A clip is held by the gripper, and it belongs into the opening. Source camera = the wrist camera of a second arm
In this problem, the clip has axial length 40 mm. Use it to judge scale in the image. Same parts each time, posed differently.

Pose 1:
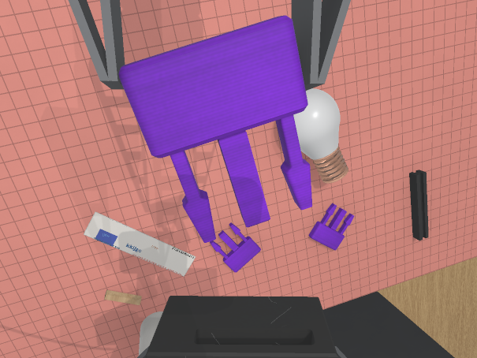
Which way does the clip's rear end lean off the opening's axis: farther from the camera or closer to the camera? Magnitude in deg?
11° closer
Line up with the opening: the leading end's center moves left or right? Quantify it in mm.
0 mm
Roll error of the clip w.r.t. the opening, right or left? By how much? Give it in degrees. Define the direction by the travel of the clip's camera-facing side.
10° right
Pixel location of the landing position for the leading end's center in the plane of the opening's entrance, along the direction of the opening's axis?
(254, 330)

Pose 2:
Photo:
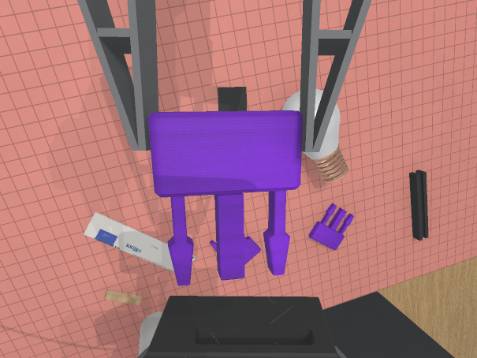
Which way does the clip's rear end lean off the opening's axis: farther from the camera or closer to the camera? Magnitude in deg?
1° farther
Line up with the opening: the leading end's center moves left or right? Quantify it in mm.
6 mm right
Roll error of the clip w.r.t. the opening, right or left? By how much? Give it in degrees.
13° right
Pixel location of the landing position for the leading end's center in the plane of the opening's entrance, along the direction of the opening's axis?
(231, 329)

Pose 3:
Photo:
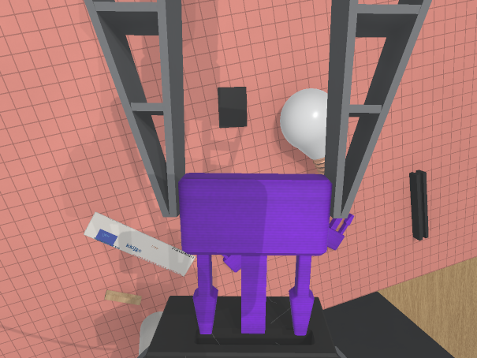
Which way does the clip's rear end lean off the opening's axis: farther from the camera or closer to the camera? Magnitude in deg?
0°
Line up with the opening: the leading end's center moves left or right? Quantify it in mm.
0 mm
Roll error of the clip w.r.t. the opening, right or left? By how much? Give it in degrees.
0°
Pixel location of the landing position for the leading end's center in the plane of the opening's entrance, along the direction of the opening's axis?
(252, 336)

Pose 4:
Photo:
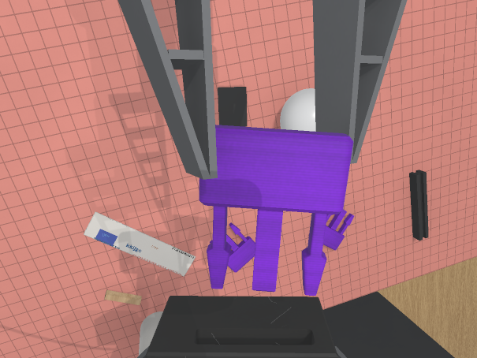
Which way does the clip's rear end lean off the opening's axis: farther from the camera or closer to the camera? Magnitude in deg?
0°
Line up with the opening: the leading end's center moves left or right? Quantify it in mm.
2 mm left
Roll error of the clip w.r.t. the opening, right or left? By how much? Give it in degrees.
2° left
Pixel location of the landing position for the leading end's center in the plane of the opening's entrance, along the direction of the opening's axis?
(262, 326)

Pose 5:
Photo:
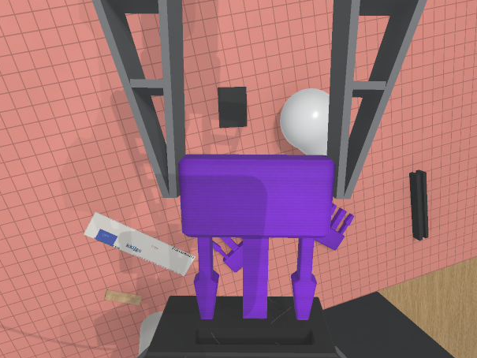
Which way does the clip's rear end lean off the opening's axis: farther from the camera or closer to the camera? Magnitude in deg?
0°
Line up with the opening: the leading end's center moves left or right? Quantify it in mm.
0 mm
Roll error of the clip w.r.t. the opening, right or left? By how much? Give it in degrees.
0°
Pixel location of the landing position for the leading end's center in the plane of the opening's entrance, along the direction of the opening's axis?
(254, 336)

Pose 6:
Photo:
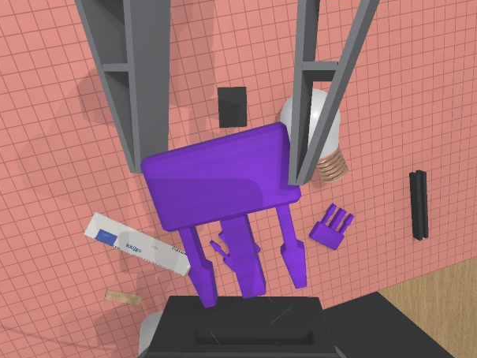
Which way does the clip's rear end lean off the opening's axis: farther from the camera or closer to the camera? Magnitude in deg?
0°
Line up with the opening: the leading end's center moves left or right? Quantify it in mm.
0 mm
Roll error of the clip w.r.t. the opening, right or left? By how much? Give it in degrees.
2° left
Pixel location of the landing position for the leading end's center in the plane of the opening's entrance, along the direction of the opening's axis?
(254, 328)

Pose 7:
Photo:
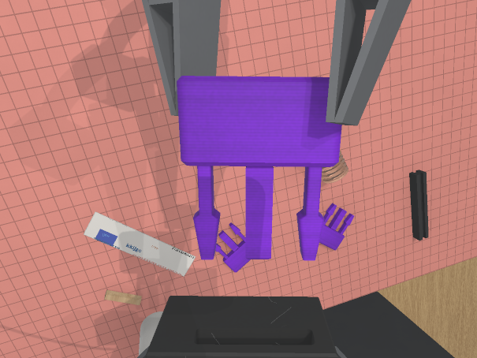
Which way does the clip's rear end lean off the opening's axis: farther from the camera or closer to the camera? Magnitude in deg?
0°
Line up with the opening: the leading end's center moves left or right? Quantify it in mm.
1 mm left
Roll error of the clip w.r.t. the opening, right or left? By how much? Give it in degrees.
0°
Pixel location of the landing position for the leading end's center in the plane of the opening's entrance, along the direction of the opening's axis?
(256, 336)
